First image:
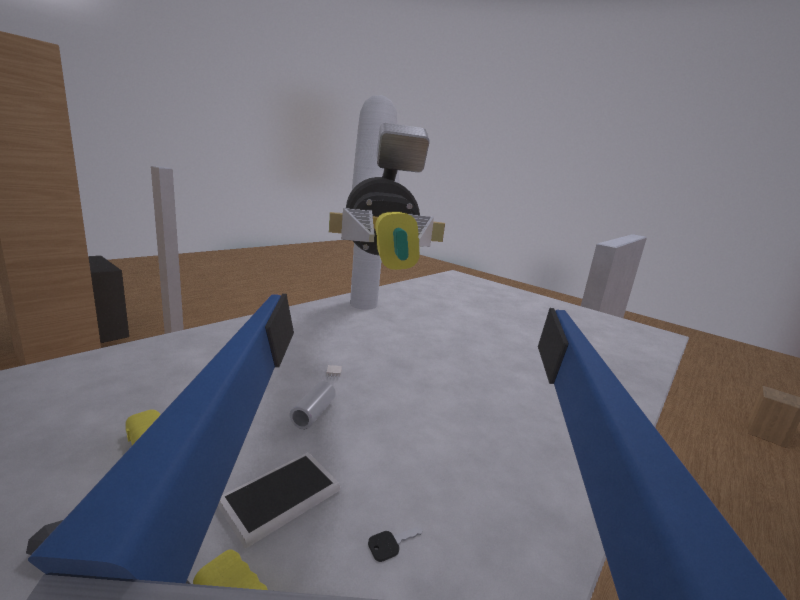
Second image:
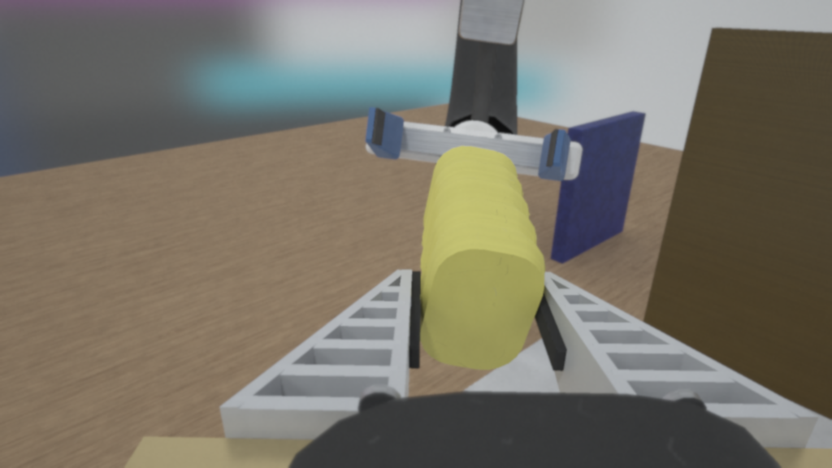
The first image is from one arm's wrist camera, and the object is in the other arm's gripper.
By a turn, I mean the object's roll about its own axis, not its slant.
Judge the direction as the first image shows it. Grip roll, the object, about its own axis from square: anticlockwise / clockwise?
Anticlockwise

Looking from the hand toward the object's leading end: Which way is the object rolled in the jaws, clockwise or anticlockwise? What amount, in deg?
Clockwise, 9.9 degrees
